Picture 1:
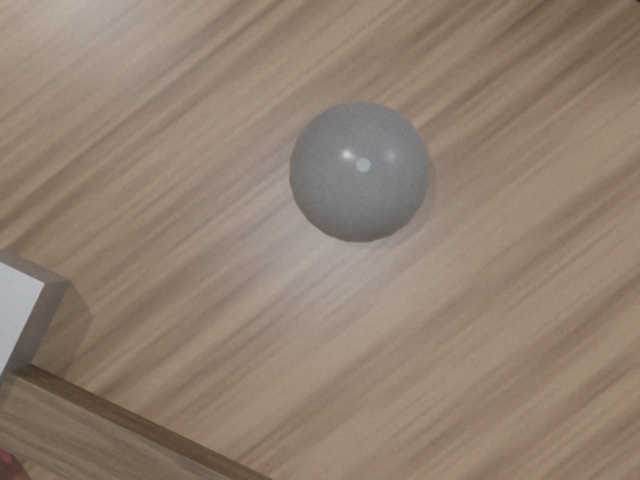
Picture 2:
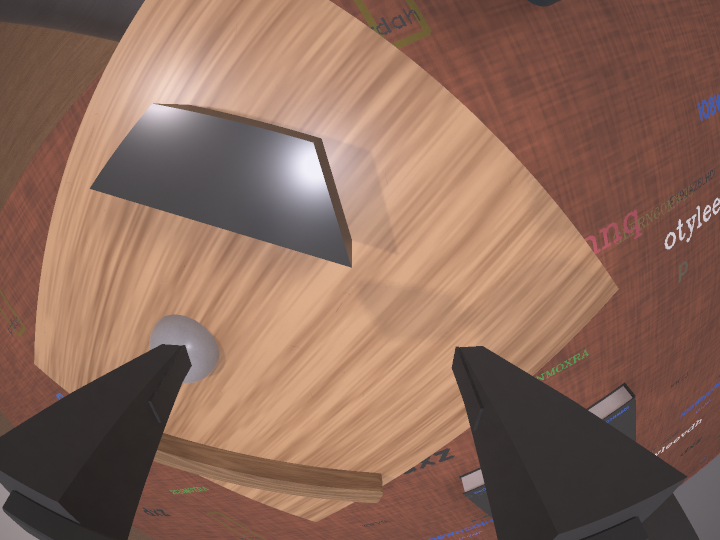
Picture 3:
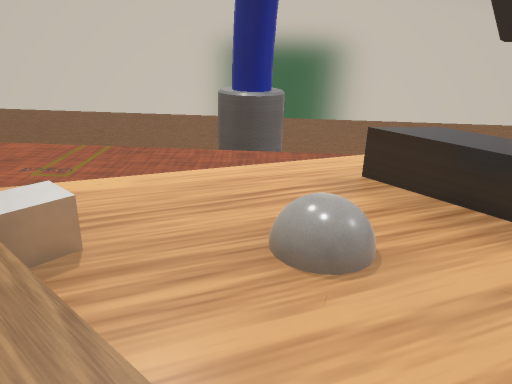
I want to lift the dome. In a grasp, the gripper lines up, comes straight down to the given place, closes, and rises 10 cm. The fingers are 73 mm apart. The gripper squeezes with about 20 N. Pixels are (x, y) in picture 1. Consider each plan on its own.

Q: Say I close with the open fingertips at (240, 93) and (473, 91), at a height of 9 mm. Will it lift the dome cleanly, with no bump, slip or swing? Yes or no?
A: No

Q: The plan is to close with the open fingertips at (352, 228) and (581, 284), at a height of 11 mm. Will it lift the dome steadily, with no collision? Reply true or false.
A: false
